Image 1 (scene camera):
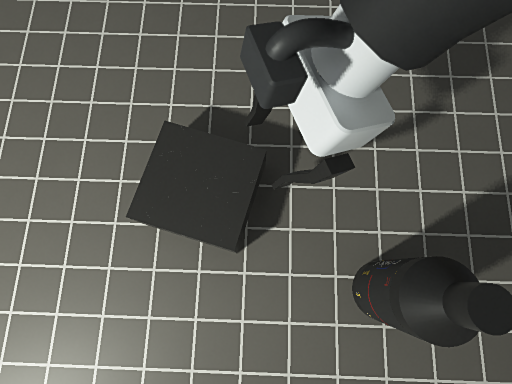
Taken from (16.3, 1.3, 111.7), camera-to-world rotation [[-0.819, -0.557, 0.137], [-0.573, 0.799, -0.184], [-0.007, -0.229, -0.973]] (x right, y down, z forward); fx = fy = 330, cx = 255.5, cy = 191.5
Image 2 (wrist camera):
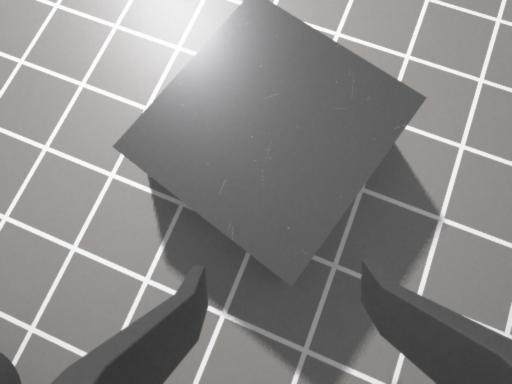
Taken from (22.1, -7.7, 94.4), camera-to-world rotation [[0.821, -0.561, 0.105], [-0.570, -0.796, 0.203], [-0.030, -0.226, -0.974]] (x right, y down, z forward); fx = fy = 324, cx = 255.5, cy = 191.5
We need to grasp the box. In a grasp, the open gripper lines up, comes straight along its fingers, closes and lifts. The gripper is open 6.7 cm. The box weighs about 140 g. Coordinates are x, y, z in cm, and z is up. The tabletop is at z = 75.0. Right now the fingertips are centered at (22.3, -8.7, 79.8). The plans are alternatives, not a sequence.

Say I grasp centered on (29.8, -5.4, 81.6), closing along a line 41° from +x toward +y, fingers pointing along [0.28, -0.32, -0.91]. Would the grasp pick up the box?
No

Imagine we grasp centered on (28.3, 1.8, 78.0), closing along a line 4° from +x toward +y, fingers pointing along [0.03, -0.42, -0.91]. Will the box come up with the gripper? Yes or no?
No

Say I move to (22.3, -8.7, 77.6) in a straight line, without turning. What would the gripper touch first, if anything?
Nothing

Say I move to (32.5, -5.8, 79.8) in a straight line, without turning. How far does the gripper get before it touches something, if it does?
About 2.2 cm
